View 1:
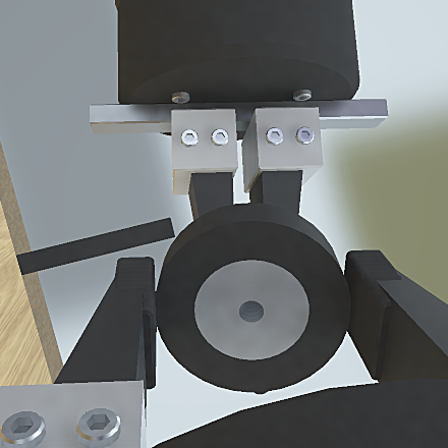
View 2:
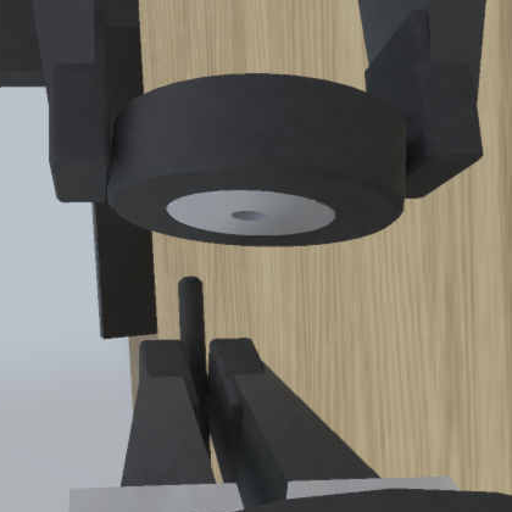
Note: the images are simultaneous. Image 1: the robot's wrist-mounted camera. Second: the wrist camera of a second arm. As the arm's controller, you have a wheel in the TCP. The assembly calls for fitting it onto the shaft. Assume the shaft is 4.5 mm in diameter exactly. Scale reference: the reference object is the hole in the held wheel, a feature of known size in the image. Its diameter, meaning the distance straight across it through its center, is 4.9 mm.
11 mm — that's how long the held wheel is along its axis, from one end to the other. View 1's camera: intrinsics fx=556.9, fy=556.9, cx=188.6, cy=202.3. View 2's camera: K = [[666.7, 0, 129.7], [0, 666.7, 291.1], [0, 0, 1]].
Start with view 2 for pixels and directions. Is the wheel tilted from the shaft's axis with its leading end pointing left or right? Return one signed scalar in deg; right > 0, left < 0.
-7
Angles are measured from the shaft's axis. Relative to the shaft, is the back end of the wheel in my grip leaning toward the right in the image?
Yes
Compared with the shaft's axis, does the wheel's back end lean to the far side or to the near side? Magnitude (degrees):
1 deg to the near side
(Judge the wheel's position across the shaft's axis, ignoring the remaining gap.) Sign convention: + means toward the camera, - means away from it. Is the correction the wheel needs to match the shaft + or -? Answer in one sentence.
The correction is -.
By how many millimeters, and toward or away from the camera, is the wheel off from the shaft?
29.1 mm toward the camera.
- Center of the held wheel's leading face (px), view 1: (249, 285)
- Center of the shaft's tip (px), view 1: (261, 389)
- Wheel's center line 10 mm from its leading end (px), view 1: (251, 309)
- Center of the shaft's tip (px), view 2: (189, 277)
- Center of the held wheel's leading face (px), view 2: (249, 215)
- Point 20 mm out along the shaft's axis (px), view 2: (185, 171)
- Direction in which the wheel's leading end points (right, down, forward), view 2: [-0.09, 0.99, -0.14]
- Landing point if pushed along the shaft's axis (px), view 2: (250, 232)
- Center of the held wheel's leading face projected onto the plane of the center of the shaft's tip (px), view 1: (248, 280)
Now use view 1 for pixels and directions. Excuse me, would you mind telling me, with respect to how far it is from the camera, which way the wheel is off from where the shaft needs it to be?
Too near the camera
